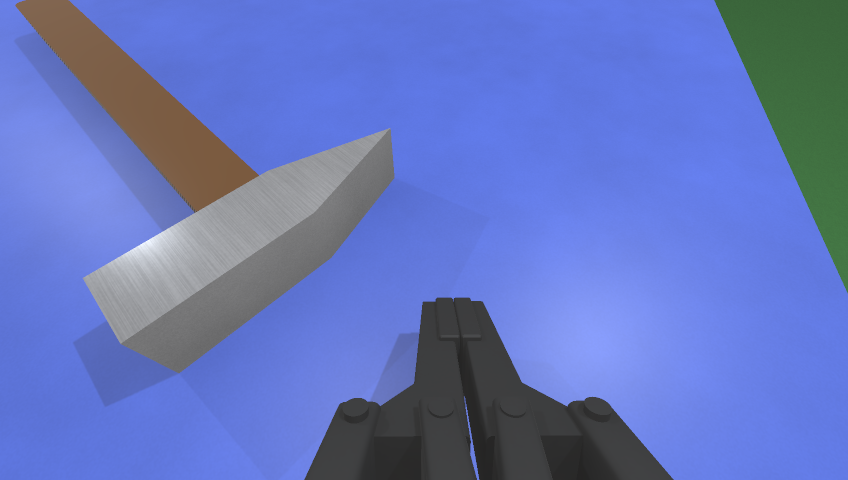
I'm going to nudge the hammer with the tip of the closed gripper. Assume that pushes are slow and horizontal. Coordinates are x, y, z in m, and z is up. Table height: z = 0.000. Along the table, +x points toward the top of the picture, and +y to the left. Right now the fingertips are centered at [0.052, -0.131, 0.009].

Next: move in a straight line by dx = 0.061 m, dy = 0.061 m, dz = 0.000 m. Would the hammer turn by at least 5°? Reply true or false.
true
